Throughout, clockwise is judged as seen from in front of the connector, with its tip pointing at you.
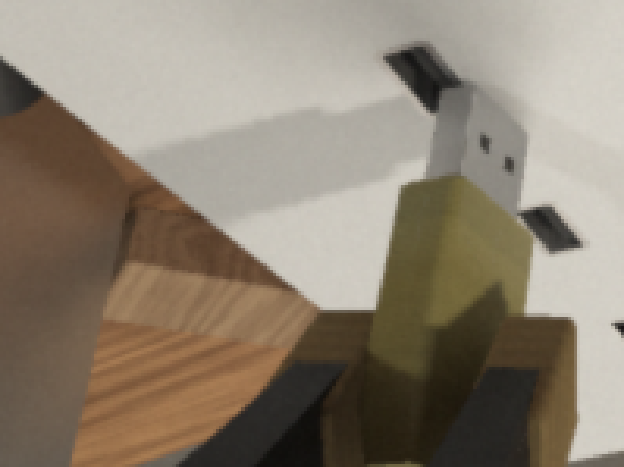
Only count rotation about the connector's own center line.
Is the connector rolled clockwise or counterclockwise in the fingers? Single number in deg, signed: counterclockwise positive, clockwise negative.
-21
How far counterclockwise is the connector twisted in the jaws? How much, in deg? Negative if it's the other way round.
-21
